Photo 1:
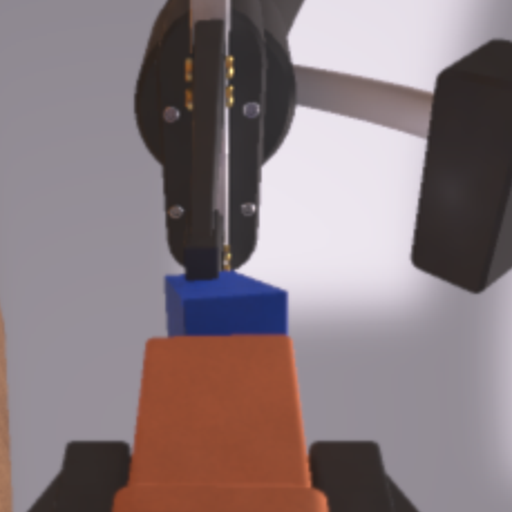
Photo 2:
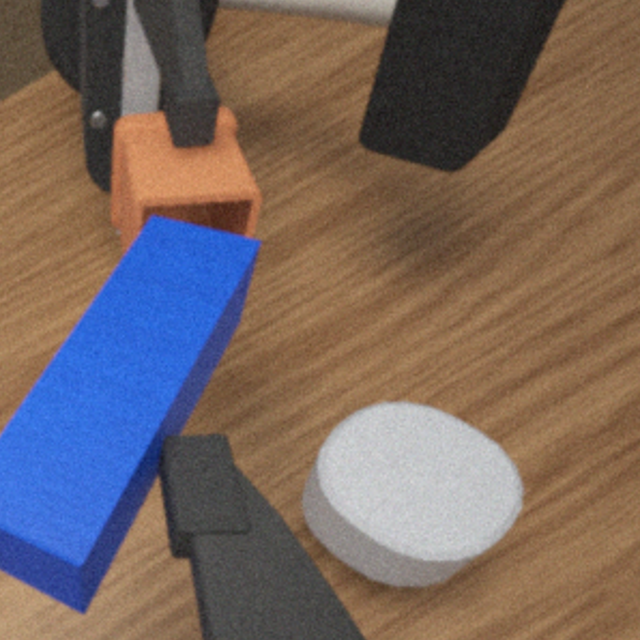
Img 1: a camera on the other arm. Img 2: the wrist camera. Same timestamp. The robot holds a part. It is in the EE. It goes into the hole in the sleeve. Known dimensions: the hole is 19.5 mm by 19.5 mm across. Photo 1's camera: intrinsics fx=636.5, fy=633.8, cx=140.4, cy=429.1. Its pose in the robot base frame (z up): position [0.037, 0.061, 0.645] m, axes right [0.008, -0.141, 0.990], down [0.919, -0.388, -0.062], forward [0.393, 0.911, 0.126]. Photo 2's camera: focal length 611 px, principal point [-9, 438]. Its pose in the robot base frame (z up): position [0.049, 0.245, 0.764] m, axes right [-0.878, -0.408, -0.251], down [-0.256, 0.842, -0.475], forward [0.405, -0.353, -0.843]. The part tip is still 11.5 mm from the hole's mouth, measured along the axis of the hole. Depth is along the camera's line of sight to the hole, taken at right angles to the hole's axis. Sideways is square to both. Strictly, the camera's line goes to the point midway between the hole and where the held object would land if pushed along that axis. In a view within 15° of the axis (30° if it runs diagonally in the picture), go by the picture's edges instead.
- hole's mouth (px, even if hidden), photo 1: [218, 389]
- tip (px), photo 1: [237, 347]
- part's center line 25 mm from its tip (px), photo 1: [218, 327]
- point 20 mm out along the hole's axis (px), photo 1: [217, 315]
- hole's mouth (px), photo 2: [190, 250]
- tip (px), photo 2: [198, 269]
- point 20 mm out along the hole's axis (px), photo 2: [207, 314]
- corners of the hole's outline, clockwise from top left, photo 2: [142, 206], [253, 199], [233, 290], [135, 294]
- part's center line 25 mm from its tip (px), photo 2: [138, 368]
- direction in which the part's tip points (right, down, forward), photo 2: [0.52, -0.75, 0.41]
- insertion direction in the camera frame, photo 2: [0.06, -0.75, 0.66]
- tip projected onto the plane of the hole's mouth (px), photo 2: [188, 235]
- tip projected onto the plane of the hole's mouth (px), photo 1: [238, 392]
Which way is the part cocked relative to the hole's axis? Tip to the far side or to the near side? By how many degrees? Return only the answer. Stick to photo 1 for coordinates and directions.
29.1 deg to the near side
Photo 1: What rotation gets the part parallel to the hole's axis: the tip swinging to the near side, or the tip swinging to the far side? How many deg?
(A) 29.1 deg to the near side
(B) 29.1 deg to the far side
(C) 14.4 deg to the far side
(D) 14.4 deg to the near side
B
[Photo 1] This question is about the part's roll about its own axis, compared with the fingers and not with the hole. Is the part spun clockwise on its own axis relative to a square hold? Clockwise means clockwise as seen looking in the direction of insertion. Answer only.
no
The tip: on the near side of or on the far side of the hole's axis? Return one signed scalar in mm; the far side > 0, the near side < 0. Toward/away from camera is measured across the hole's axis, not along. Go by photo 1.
0.8
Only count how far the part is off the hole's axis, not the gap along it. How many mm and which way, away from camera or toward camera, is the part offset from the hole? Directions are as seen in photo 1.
0.8 mm away from the camera.
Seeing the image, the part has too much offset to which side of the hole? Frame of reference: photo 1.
The right
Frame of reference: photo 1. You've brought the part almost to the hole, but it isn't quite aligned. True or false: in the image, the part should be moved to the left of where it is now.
True
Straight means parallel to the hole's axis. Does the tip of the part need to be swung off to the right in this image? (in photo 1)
No.
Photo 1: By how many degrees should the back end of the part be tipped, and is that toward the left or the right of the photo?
8.2°, toward the right.
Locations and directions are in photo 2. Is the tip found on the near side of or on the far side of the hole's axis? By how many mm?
3.4 mm to the near side
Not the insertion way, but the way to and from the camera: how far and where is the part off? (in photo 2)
3.4 mm too close to the camera
